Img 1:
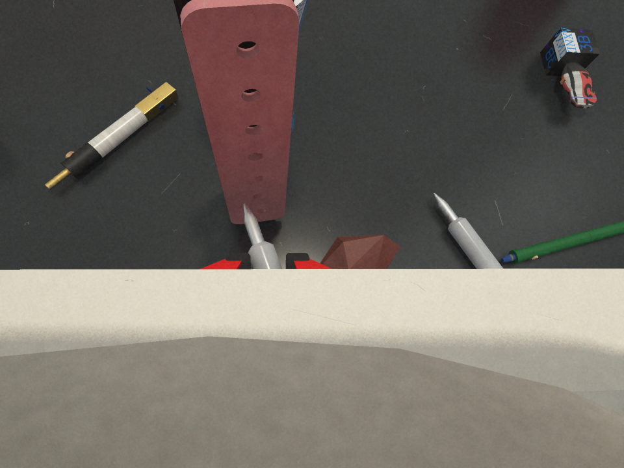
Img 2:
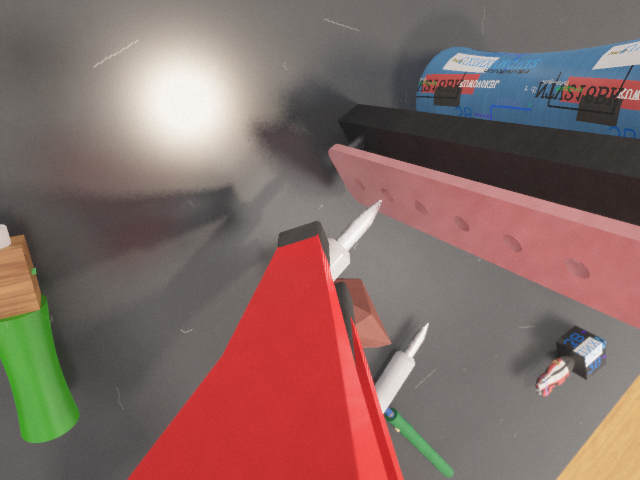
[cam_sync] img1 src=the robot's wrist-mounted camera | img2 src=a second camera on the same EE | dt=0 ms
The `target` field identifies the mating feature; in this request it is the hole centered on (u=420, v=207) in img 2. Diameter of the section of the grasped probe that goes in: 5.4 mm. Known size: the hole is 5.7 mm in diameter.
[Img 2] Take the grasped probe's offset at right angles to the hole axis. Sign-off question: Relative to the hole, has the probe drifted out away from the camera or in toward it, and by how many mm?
Out away from the camera, 2 mm
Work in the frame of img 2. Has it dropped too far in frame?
No
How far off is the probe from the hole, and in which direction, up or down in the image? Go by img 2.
10 mm up
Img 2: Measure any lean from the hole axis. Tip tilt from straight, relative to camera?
7° toward the camera.
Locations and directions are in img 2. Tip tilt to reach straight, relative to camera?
7° away from the camera.
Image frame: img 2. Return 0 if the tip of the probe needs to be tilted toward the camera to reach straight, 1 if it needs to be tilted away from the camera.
1
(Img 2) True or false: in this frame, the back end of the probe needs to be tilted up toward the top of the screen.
True
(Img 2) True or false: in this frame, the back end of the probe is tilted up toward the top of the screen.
False
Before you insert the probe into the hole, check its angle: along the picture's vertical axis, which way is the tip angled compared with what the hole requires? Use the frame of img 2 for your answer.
Up
